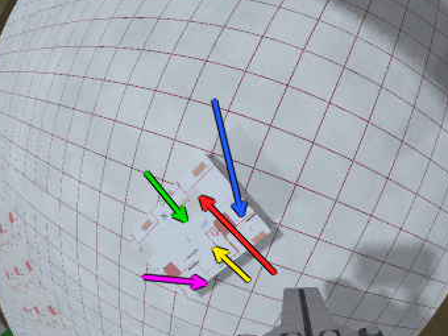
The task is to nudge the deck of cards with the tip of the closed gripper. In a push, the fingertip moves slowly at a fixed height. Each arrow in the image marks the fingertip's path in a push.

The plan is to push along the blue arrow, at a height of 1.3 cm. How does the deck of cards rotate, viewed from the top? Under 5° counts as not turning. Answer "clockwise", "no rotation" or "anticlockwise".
clockwise
